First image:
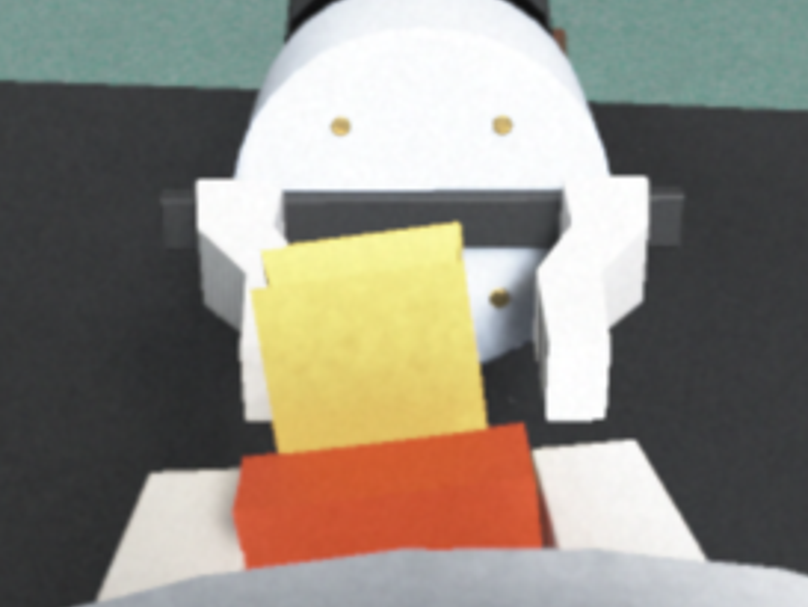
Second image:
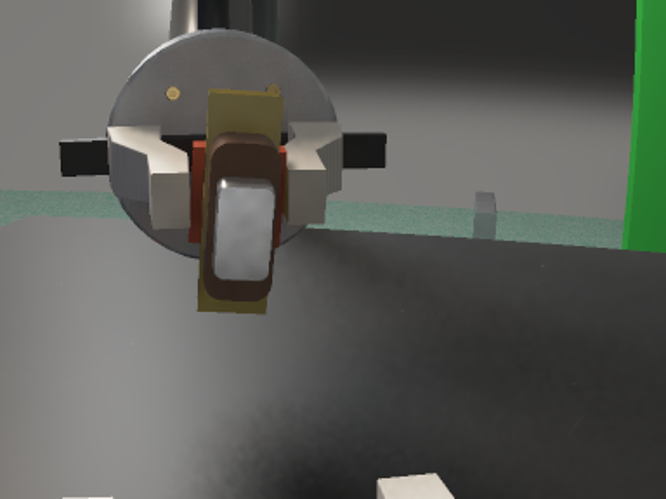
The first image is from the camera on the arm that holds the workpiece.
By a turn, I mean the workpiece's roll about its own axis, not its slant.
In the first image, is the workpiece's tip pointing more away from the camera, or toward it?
Away
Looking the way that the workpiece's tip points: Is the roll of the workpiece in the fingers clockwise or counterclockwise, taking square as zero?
Counterclockwise
